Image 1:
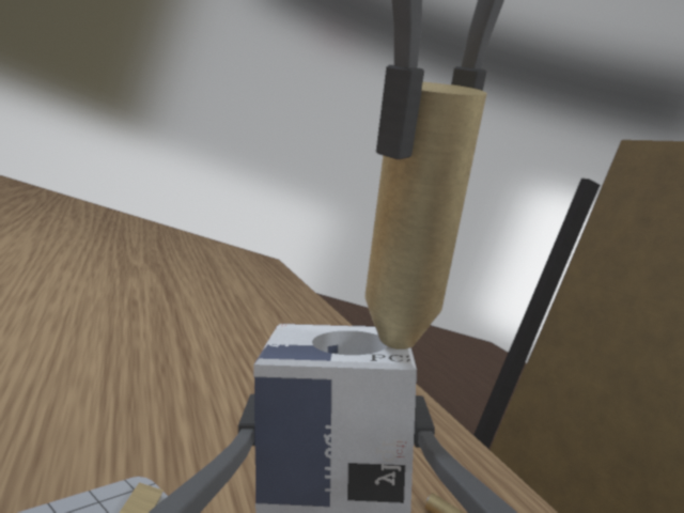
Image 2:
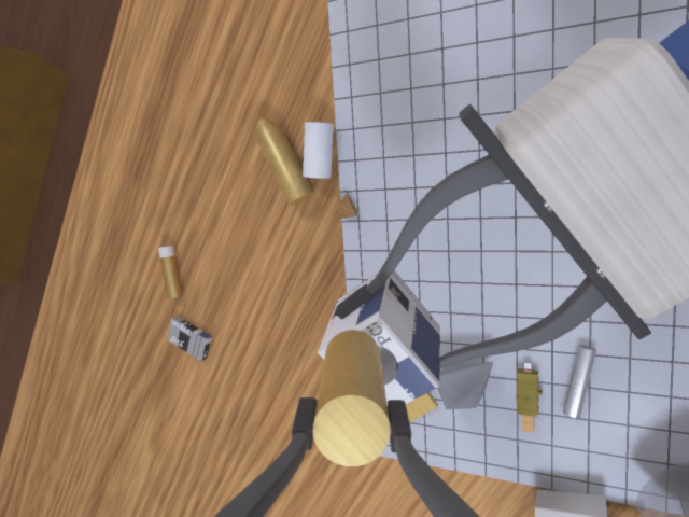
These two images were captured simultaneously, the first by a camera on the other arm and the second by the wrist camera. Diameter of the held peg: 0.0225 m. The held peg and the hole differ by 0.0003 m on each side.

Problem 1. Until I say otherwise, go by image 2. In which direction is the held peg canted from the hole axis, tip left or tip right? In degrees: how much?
6 degrees left

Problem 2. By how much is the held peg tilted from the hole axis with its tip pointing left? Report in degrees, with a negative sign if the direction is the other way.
6

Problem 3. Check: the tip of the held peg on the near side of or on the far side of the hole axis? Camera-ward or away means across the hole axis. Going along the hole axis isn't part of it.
Near side

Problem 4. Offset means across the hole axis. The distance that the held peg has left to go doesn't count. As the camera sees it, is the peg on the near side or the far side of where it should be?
the near side

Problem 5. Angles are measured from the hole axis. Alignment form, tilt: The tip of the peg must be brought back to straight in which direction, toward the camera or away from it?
The tip must be brought back 16° toward the camera.

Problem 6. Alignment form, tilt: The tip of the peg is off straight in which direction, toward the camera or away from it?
The tip is off straight by 16° away from the camera.

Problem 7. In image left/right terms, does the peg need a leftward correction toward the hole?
No

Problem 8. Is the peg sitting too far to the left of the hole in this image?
Yes

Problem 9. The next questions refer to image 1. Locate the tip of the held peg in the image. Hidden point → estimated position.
(396, 338)

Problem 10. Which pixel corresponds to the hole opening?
(350, 342)

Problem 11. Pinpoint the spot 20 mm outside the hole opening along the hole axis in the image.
(351, 277)

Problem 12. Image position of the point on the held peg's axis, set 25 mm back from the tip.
(409, 264)

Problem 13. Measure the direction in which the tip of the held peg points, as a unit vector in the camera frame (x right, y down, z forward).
[-0.09, 0.90, 0.42]

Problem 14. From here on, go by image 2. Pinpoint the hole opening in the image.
(372, 365)

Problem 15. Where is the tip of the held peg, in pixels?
(353, 344)

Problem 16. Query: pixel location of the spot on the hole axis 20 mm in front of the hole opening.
(366, 395)

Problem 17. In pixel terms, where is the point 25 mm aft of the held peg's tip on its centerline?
(352, 367)

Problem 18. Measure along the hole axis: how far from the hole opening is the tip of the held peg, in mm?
1.7 mm

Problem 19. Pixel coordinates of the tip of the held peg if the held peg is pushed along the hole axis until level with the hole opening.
(353, 342)

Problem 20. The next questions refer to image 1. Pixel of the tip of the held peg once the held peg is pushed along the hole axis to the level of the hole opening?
(396, 344)

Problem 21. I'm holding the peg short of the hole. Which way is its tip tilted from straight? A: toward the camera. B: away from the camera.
B

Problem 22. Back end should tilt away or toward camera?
away
